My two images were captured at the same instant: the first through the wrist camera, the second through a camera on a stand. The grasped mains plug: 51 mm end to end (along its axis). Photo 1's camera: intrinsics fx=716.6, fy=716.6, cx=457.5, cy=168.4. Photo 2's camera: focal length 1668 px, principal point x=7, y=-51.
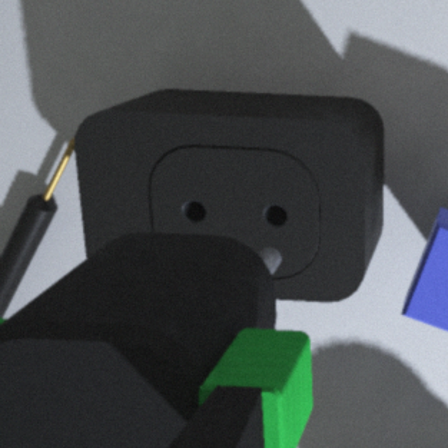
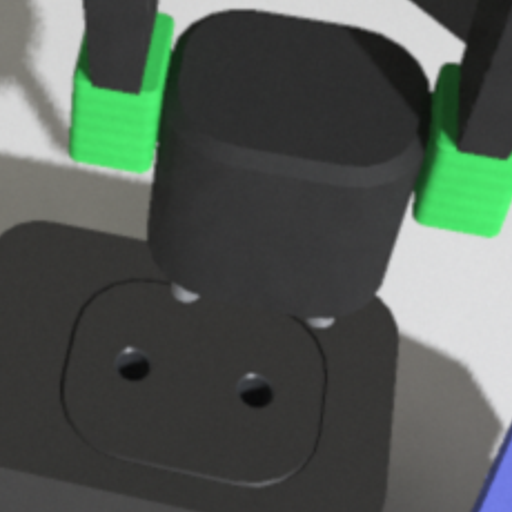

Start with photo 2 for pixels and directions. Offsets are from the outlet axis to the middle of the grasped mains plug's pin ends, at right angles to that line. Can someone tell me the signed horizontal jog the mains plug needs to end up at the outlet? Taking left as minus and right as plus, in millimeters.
-6.1 mm
